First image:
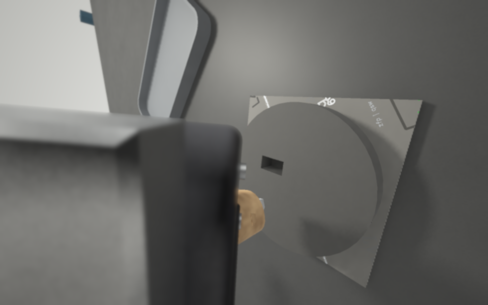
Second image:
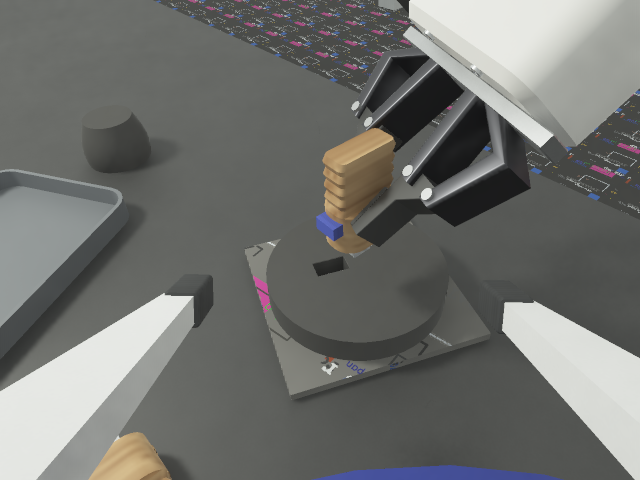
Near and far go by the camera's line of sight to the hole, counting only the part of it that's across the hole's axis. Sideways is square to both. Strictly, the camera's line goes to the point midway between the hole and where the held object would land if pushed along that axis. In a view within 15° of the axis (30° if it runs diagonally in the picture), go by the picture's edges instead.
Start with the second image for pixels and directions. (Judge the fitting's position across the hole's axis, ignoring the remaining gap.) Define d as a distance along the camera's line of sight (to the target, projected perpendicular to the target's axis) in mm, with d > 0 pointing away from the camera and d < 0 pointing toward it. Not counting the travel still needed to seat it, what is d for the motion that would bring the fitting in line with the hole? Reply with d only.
11.3

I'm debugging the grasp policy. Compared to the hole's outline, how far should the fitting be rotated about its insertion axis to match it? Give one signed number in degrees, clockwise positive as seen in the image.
21°

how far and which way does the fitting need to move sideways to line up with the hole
13.6 mm left

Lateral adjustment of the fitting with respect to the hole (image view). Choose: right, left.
Left

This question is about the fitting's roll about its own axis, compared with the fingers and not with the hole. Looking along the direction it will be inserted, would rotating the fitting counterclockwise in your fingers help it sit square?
No

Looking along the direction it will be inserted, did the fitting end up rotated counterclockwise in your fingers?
Yes
